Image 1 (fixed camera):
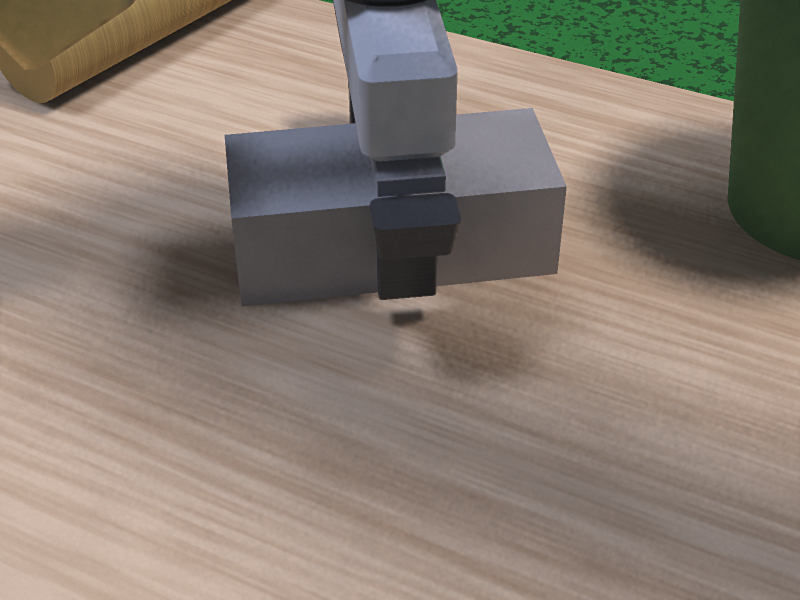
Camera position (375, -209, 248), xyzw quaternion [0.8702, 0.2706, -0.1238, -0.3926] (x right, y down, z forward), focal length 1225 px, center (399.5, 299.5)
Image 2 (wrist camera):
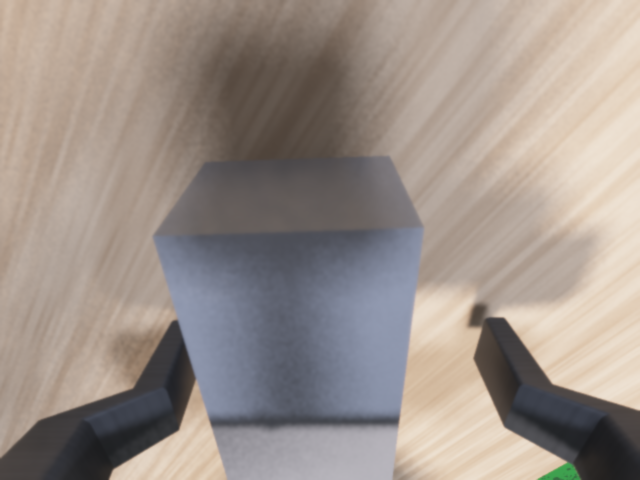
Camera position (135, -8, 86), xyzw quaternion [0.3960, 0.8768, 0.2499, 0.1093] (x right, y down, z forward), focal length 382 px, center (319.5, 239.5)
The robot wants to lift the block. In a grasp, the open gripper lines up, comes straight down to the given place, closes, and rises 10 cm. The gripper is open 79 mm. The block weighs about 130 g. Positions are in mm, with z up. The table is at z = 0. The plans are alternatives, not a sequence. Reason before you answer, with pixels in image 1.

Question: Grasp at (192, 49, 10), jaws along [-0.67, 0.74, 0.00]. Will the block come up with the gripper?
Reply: Open fingertips: (376, 137) and (405, 285)
Their height above the table: 10 mm
Way in: clear.
The fingers overlap it by 24 mm from their tips.
Width at the pads: 43 mm
Once gripped, the pads press on it head-on.
Weight: about 130 g
Center of mass: (391, 204), 1 mm horizontally from the middle of where it's gripped
The pads can hold that.
Answer: Yes

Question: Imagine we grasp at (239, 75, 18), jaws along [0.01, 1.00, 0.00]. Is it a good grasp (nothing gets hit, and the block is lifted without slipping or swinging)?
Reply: Open fingertips: (494, 261) and (618, 137)
Their height above the table: 18 mm
Way in: clear.
The fingers overlap it by 16 mm from their tips.
They meet a corner or a slope.
That's too steep for friction to hold.
Answer: No.

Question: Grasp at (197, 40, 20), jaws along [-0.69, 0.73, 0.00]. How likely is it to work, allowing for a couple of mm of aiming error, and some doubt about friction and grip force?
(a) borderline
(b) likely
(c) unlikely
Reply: Open fingertips: (368, 130) and (404, 282)
Their height above the table: 20 mm
Way in: clear.
The fingers overlap it by 14 mm from their tips.
Width at the pads: 43 mm
Once gripped, the pads press on it head-on.
Weight: about 130 g
Center of mass: (391, 204), 2 mm horizontally from the middle of where it's gripped
The pads can hold that.
Answer: b

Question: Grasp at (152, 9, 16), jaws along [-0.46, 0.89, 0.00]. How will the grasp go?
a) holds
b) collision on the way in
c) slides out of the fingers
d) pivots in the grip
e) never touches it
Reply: Open fingertips: (178, 292) and (238, 139)
Their height above the table: 16 mm
Way in: clear.
The fingers overlap it by 18 mm from their tips.
They meet a corner or a slope.
That's too steep for friction to hold.
Answer: c

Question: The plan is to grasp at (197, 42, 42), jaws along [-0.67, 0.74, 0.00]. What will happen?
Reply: Open fingertips: (373, 68) and (405, 215)
Their height above the table: 42 mm
Way in: clear.
Between the pads: nothing. They close 9 mm short of it.
Answer: The fingers miss it, and close on air.

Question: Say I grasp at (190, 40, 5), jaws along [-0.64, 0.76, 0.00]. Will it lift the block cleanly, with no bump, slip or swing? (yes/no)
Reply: Open fingertips: (358, 159) and (377, 311)
Their height above the table: 5 mm
Way in: clear.
The fingers overlap it by 29 mm from their tips.
Width at the pads: 43 mm
Once gripped, the pads press on it head-on.
Weight: about 130 g
Center of mass: (391, 204), 8 mm horizontally from the middle of where it's gripped
The pads can hold that.
Answer: yes
